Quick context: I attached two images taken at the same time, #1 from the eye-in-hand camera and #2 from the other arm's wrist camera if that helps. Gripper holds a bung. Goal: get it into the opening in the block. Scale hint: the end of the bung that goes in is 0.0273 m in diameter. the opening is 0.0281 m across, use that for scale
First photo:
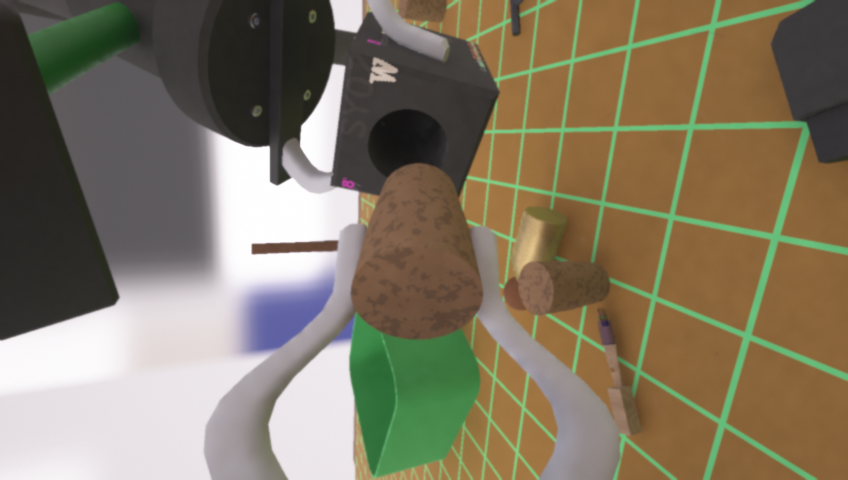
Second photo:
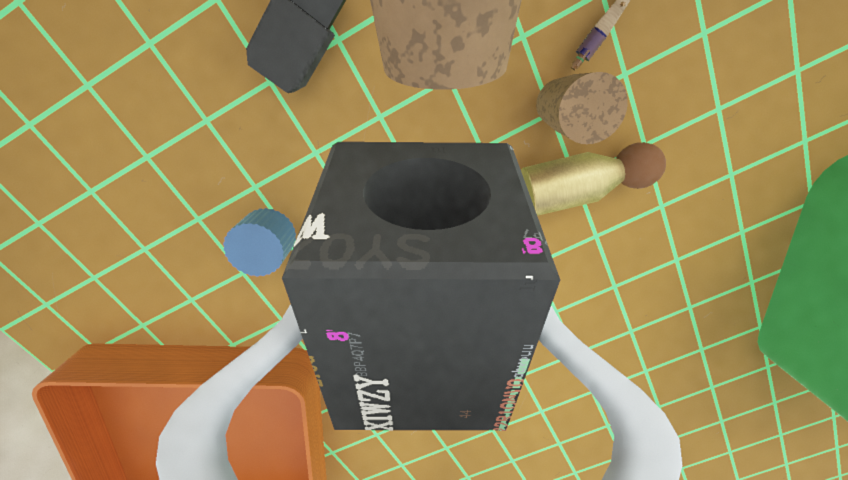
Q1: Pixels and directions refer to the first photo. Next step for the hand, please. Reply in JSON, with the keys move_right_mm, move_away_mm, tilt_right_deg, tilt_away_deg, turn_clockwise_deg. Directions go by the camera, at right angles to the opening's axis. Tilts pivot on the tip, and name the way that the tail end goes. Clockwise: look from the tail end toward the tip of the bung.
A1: {"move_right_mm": -3.9, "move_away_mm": -4.0, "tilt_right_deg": 1, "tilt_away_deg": 2, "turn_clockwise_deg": 0}
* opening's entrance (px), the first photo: x=408, y=148
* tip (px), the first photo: x=419, y=197
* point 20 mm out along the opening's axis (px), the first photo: x=406, y=178
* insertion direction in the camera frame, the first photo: [-0.01, -0.64, 0.77]
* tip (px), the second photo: x=444, y=65
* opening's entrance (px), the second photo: x=427, y=189
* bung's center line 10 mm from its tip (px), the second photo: x=445, y=4
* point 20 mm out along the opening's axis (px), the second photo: x=428, y=99
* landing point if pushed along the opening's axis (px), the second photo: x=440, y=178
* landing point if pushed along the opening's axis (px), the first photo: x=418, y=159
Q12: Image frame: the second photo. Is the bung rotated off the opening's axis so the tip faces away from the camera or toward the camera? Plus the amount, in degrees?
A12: away, 1 degree
